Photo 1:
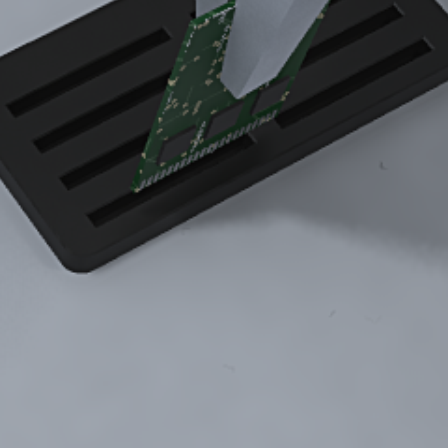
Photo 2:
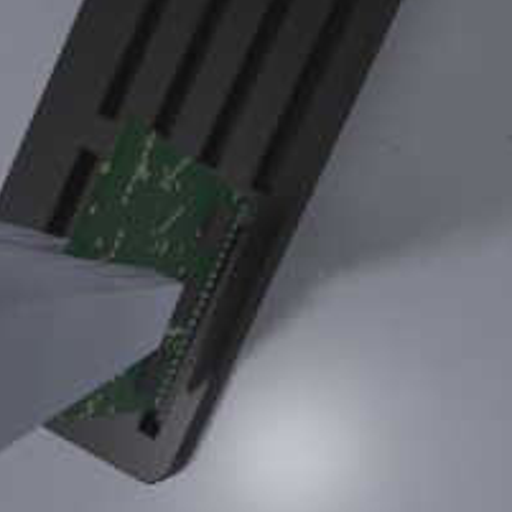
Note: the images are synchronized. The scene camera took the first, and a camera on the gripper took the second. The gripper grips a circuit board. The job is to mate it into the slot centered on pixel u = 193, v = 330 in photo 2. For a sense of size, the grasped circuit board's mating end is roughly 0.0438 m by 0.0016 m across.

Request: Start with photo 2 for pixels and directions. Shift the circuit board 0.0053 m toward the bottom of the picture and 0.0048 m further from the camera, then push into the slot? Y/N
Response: No. Tilt the circuit board's tail end 4° toward the bottom of the picture and 4° further from the camera, pivoting on its leading end. Twist it 3° clockwise, as seen from its tail end. Then make that move, and guide it straight in.
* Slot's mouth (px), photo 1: (172, 177)
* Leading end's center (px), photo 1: (204, 152)
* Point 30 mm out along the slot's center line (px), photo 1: (188, 105)
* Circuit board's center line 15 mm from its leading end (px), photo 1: (220, 114)
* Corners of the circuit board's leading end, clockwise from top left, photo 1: (130, 188), (271, 112), (275, 117), (135, 193)
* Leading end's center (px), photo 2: (200, 303)
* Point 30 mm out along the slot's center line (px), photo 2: (128, 336)
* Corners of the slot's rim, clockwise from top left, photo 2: (232, 222), (249, 230), (154, 437), (138, 428)
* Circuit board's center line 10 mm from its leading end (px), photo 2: (184, 299)
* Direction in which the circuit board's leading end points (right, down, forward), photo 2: [0.14, 0.08, 0.99]
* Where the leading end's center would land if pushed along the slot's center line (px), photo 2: (214, 303)
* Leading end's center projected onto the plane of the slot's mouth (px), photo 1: (200, 169)
